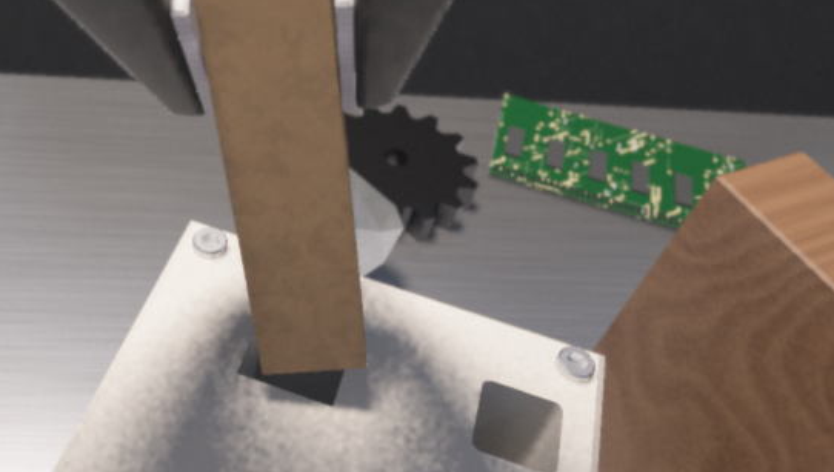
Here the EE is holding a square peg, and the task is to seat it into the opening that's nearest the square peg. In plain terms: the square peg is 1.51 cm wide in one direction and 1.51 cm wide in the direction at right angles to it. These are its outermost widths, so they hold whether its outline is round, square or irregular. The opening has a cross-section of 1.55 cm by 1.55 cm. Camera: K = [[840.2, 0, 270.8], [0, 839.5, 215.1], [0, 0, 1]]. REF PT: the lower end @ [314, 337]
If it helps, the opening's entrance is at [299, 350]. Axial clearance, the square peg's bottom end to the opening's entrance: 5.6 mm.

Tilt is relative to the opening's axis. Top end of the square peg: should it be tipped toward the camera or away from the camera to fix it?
toward
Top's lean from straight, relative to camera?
13° away from the camera.
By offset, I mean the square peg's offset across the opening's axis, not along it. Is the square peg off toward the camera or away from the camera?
toward the camera
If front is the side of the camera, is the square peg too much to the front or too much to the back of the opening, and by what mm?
Too much to the front, 1 mm.
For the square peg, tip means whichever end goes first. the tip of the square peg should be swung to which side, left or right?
left
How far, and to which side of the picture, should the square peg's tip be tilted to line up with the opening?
17° to the left
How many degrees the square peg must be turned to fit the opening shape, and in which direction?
16° clockwise
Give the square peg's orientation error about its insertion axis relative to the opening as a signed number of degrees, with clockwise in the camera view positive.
-16°
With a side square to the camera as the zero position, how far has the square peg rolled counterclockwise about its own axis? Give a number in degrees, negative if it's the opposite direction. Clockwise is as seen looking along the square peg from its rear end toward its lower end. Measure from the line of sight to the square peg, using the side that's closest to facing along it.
-6
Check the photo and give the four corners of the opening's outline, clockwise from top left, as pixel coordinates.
[268, 298], [358, 328], [332, 407], [236, 373]
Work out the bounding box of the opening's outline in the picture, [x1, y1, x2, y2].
[236, 298, 358, 407]
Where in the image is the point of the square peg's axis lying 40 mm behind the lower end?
[280, 94]
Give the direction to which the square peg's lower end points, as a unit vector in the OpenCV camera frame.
[0.13, 0.85, 0.51]
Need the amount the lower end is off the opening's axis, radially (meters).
0.002 m
